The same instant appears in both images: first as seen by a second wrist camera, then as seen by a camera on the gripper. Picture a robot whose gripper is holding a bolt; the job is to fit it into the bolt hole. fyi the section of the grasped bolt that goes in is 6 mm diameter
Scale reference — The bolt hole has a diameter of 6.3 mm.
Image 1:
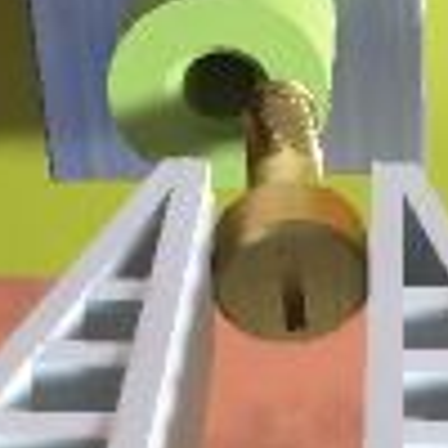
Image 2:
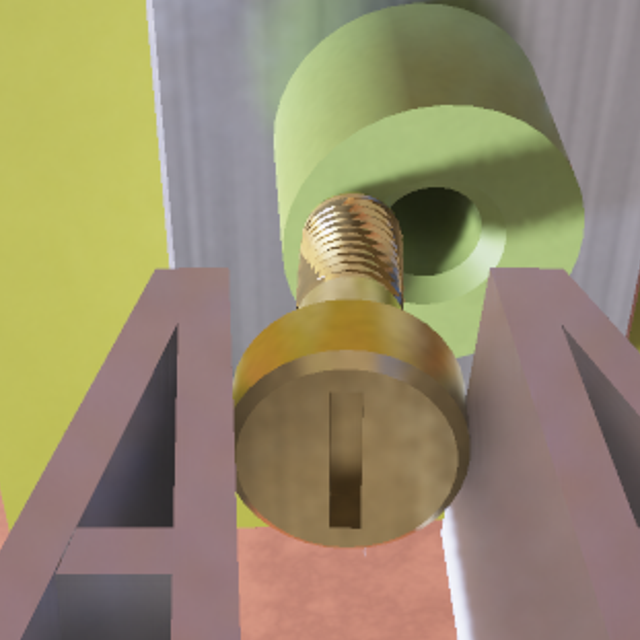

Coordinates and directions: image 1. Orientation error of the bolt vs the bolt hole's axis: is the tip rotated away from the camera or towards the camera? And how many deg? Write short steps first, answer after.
Tip at (279, 107)
20 mm back along its center line: (290, 265)
If it were straight, that would be at (262, 243)
The difference has a component of 18.8 px away from the camera
At about 11.71 px/mm, that's 18.8 / 11.71 = 1.6 mm
Its tail end leans asin(1.6 / 20) = 5° that way, so its tip points towards the camera
Answer: Towards, 5°
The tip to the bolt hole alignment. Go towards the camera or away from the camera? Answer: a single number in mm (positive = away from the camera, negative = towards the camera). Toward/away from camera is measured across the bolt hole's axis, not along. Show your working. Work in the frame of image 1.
Image 1: tip at (279, 107), bolt hole at (218, 93)
Image 2: tip at (351, 236), bolt hole at (432, 244)
Let g be the gap along the axis, d the offset away from image 1's camera, and s the offset to the right in image 1
s ≈ 5.0 mm
In image 1 it looks 0.2 mm out along the axis: 0.49 g + 0.87 d - 0.03 s = 0.2
In image 2 it looks -1.6 mm out along the axis: 0.56 g - 0.74 d - 0.36 s = -1.6
Solving: g = 0.5 mm, d = 0.1 mm
Answer: -0.1
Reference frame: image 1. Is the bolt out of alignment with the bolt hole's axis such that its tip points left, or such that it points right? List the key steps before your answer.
Tip at (279, 107)
20 mm back along its center line: (290, 265)
If it were straight, that would be at (262, 243)
The difference has a component of 31.6 px right
At about 13.97 px/mm, that's 31.6 / 13.97 = 2.3 mm
Its tail end leans asin(2.3 / 20) = 7° that way, so its tip points left
Answer: Left
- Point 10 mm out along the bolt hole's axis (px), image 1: (207, 156)
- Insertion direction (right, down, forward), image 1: [0.00, -0.45, 0.89]
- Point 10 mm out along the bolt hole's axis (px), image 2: (454, 345)
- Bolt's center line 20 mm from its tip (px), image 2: (346, 430)
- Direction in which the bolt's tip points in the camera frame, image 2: [0.10, -0.62, 0.77]
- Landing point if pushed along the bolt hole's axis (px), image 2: (350, 231)
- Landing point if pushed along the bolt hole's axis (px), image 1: (280, 104)
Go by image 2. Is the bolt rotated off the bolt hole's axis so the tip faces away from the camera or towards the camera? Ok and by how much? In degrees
Away, 7°
